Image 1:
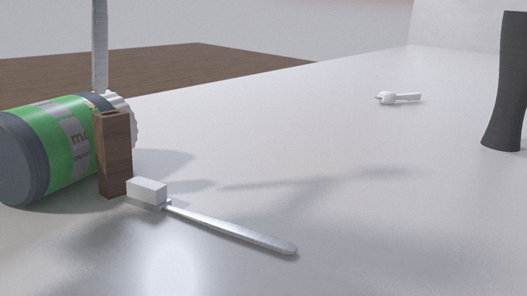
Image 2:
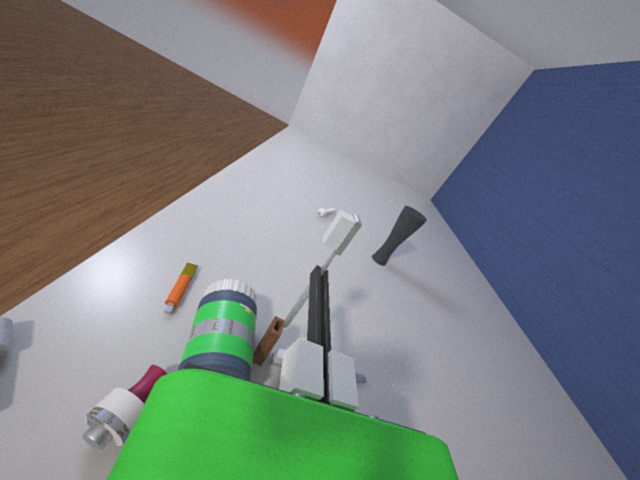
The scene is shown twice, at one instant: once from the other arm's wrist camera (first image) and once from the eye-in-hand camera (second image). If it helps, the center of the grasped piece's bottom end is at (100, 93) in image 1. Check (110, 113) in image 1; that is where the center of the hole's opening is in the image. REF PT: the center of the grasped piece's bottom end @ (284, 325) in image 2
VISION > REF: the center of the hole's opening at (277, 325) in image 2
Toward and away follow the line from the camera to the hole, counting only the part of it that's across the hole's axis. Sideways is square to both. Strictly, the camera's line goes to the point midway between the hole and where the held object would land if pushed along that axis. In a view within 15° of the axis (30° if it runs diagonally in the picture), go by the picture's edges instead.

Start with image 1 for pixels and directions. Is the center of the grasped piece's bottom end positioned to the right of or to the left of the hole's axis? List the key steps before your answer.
Leading end at (100, 93), hole at (110, 113)
Gap along the axis ≈ 12.4 mm
Pushed straight in, it lands at (102, 117)
Its miss has a component of 9.0 px to the left
Scale that way ≈ 1.99 px/mm
Offset = 9.0 / 1.99 = 4.5 mm
=> left
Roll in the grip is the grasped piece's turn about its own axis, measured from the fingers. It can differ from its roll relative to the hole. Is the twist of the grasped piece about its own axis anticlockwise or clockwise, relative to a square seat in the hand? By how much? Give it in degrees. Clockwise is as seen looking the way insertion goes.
0°
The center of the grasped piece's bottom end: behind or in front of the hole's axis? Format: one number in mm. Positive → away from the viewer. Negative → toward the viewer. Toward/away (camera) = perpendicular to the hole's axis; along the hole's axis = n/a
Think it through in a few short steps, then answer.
Image 1: leading end at (100, 93), hole at (110, 113)
Image 2: leading end at (284, 325), hole at (277, 325)
Let g be the gap along the axis, d the offset away from image 1's camera, and s the offset to the right in image 1
s ≈ -4.5 mm
In image 1 it looks 10.1 mm out along the axis: 0.96 g + 0.28 d = 10.1
In image 2 it looks 4.4 mm across the axis (right is positive): -0.94 d + 0.35 s = 4.4
Solving: g = 12.4 mm, d = -6.4 mm
=> -6.4
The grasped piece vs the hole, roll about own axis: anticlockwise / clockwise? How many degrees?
11° anticlockwise
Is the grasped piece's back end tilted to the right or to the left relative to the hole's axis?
right
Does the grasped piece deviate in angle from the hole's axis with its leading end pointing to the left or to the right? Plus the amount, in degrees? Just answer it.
4° left
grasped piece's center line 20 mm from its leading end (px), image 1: (100, 54)
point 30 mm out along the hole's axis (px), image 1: (106, 57)
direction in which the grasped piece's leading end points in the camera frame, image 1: [-0.12, 0.94, 0.33]
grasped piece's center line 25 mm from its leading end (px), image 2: (299, 304)
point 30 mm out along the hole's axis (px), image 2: (292, 302)
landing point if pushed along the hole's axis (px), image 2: (279, 334)
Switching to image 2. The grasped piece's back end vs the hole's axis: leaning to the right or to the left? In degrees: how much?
1° right
